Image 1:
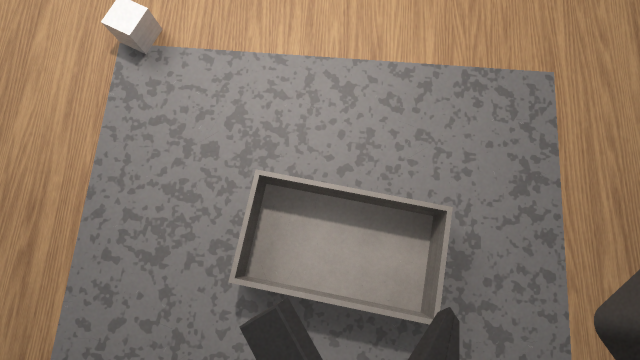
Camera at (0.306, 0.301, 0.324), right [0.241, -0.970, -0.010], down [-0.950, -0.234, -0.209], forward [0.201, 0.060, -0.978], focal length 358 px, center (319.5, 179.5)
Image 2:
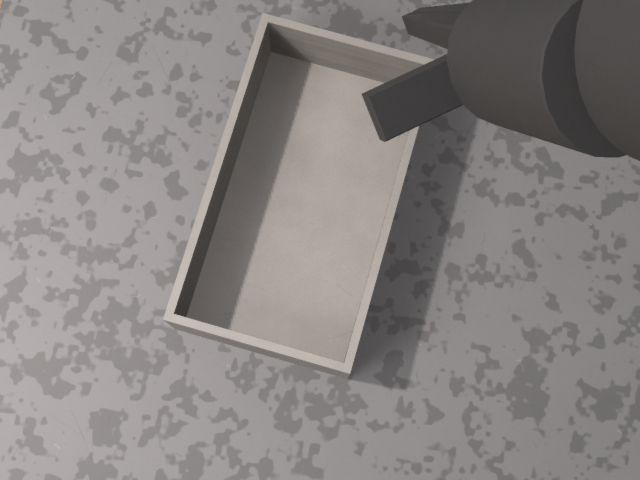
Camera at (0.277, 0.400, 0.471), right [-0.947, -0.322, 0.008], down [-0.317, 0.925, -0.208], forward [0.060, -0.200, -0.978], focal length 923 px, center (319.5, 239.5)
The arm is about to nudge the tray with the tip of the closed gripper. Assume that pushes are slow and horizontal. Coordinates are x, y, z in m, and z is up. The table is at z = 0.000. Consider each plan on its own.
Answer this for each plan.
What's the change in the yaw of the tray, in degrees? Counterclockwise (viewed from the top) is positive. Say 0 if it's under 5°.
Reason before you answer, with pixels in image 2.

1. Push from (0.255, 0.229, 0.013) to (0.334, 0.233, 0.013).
Center of mass: (304, 199)
Path: (457, 132) to (312, 92)
Looking along the push, its line passes 0.057 m right of the center of mass.
Pushing on the right turns it counterclockwise.
Answer: 30

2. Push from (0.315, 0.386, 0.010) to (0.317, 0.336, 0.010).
Center of mass: (304, 199)
Path: (248, 383) to (277, 288)
The line of the push goes through the center of mass.
That leaves almost no lever to turn it.
Answer: 0

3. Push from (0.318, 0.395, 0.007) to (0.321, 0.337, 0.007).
Center of mass: (304, 199)
Path: (237, 399) to (270, 288)
Looking along the push, its line passes 0.004 m left of the center of mass.
That leaves almost no lever to turn it.
Answer: 0

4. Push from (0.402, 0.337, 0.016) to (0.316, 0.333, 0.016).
Center of mass: (304, 199)
Path: (116, 233) to (280, 280)
Looking along the push, its line passes 0.044 m right of the center of mass.
Pushing on the right turns it counterclockwise.
Answer: 31

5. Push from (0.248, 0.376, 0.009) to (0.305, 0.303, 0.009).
Center of mass: (304, 199)
Path: (383, 408) to (321, 235)
Looking along the push, its line passes 0.002 m right of the center of mass.
The fingertip meets that side 55° from head-on, so it slides along it, and the force ends up left of the center of mass.
That turns it clockwise.
Answer: -15

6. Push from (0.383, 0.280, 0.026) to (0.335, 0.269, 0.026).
Center of mass: (304, 199)
Path: (189, 137) to (287, 146)
Looking along the push, its line passes 0.023 m left of the center of mass.
Pushing on the left turns it clockwise.
Answer: -17

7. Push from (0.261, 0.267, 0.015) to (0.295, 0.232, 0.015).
Center of mass: (304, 199)
Path: (425, 195) to (383, 112)
Looking along the push, its line passes 0.057 m right of the center of mass.
Pushing on the right turns it counterclockwise.
Answer: 14
